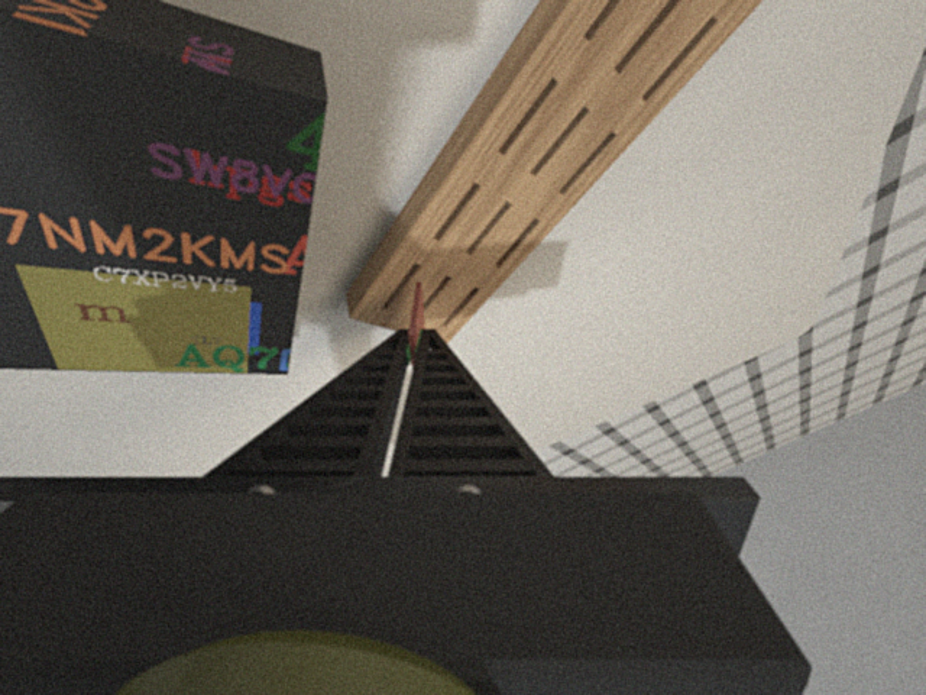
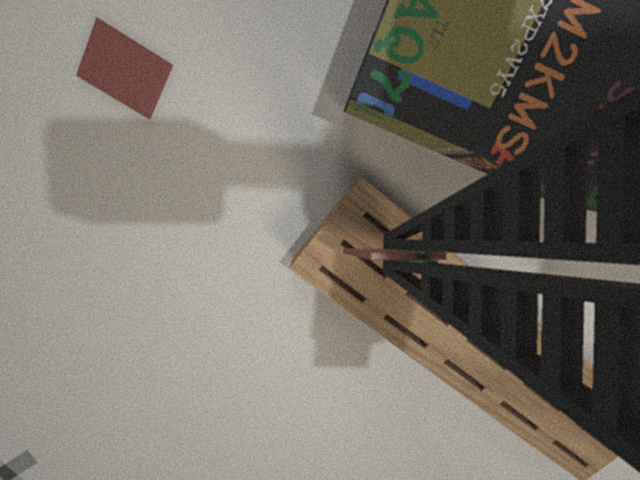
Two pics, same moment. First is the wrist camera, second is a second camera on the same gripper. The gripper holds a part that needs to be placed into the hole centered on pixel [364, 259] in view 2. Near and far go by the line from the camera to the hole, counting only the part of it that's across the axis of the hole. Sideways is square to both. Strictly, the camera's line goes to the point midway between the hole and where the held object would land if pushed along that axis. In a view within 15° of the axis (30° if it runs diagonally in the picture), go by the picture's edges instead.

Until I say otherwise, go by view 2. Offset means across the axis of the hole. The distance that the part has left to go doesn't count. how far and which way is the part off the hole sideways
4 mm right
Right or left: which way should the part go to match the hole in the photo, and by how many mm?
Left, 4 mm
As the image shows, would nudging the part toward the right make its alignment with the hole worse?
Yes
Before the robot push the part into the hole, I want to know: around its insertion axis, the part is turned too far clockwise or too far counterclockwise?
Too far counterclockwise
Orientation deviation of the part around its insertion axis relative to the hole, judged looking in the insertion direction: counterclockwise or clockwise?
counterclockwise
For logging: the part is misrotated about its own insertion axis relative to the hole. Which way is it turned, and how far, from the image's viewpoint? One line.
counterclockwise 35.9 degrees
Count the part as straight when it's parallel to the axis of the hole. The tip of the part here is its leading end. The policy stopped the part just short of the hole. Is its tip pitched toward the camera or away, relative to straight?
Its tip is pitched away from the camera.
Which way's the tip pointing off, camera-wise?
Away from the camera.
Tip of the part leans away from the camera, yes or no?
Yes
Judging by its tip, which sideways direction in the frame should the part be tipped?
Right
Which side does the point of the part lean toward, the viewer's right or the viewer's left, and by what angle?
The viewer's left, 16.1°
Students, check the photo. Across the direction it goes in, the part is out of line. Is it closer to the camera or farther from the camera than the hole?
Closer
